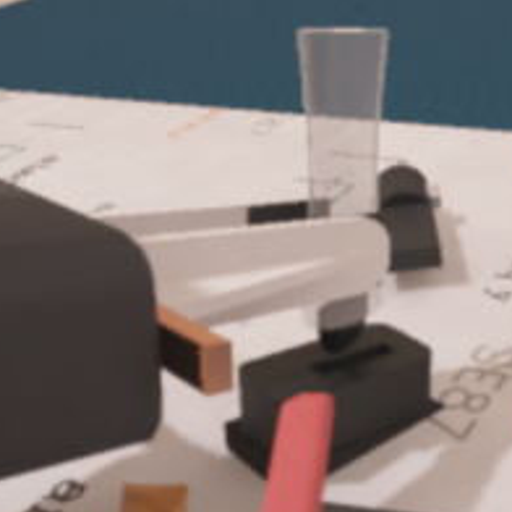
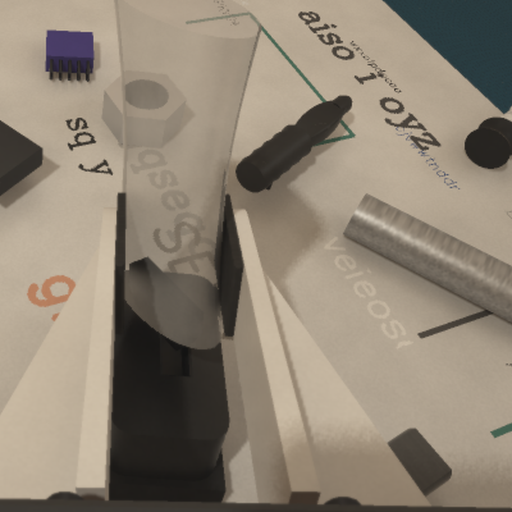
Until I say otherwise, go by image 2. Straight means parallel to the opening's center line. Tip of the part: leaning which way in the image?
Right
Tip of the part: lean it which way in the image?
Left
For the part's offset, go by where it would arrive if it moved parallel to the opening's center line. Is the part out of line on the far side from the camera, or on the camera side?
On the camera side, 1.2 mm.
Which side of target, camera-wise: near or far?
Near.
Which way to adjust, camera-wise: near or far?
Far.
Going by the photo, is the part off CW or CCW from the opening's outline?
It's off 32° CCW.
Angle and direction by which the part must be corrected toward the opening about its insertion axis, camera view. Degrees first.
32° clockwise
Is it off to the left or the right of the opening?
left
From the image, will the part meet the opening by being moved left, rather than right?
No
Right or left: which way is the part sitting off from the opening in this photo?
left
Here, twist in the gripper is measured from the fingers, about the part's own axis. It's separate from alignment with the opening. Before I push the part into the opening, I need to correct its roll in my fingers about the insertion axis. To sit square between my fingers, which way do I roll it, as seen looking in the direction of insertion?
Clockwise
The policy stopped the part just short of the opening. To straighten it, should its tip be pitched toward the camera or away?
Its tip should be pitched away from the camera.
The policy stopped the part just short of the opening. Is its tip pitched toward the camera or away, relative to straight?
Its tip is pitched toward the camera.
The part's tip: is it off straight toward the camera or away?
Toward, by 3°.
